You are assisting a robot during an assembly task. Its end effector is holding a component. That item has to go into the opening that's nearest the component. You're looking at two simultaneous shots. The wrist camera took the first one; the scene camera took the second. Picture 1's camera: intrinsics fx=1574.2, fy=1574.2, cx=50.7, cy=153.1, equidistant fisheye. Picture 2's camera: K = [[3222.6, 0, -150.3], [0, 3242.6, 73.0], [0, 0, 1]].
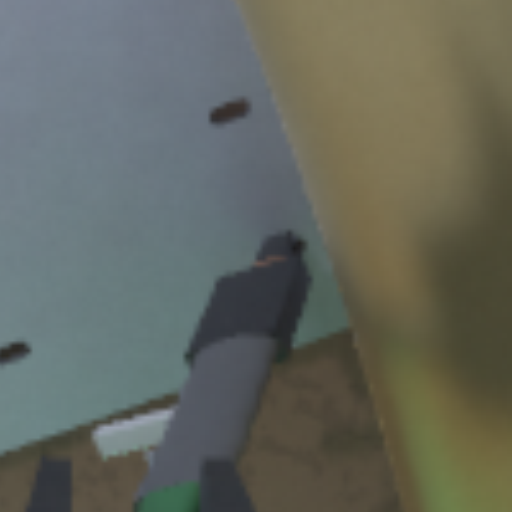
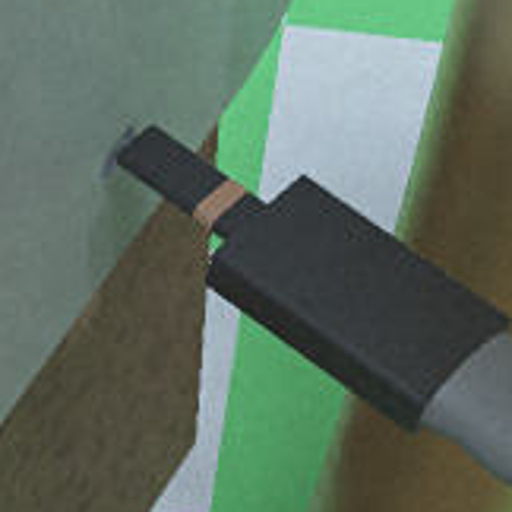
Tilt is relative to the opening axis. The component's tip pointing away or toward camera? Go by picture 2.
away
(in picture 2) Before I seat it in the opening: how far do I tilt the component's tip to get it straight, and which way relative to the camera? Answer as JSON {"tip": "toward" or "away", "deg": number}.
{"tip": "toward", "deg": 4}
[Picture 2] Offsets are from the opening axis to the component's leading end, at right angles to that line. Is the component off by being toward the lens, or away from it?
Toward the lens, 1.5 mm.
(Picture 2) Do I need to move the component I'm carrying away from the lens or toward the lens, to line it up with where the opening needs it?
I need to move it away from the lens.
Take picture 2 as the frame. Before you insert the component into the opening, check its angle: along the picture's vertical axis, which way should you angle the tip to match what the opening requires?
Down
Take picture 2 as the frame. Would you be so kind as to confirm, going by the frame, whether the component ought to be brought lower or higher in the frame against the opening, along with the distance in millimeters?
Lower, 1.2 mm
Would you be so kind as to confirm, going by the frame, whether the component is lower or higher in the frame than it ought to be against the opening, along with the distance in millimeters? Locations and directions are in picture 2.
Higher, 1.2 mm
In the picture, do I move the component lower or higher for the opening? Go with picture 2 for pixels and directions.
Move it lower in the picture.
